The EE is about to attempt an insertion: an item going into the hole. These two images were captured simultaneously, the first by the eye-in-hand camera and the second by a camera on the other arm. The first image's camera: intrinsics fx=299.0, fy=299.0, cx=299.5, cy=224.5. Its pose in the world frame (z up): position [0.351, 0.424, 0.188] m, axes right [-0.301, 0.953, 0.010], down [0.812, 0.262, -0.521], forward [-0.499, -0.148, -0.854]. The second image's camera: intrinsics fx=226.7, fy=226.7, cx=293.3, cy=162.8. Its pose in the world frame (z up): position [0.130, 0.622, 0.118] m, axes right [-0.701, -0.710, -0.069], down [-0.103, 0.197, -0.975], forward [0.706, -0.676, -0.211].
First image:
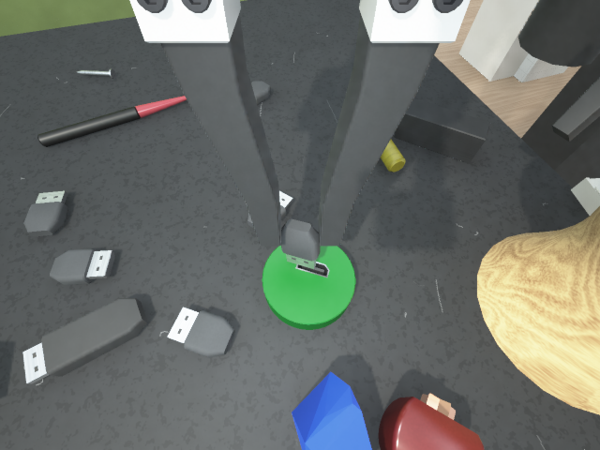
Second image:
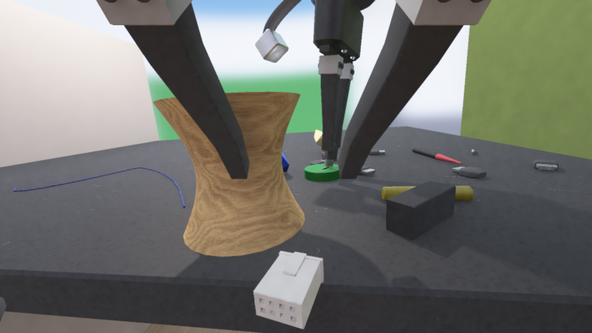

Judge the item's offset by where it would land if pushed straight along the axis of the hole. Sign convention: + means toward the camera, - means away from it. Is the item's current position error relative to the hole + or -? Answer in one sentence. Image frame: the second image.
The error is -.
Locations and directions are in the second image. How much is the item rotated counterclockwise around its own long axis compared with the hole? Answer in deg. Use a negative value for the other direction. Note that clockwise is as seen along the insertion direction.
-4
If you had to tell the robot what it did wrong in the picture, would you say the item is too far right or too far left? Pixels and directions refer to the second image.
I'd say it's too far right.
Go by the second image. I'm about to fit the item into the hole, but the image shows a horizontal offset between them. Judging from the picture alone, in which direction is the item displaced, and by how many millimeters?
Right, 3.8 mm.
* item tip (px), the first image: (302, 261)
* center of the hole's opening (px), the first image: (313, 267)
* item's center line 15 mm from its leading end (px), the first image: (300, 242)
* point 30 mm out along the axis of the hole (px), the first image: (316, 237)
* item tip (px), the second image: (328, 166)
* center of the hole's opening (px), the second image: (325, 168)
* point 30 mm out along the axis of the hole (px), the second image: (324, 143)
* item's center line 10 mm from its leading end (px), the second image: (330, 158)
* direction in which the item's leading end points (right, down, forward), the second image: [-0.12, 0.97, 0.22]
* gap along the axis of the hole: 1.7 mm
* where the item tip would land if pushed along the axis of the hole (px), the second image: (329, 167)
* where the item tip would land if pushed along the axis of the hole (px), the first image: (302, 263)
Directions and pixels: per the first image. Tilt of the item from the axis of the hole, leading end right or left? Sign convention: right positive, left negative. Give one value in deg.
5
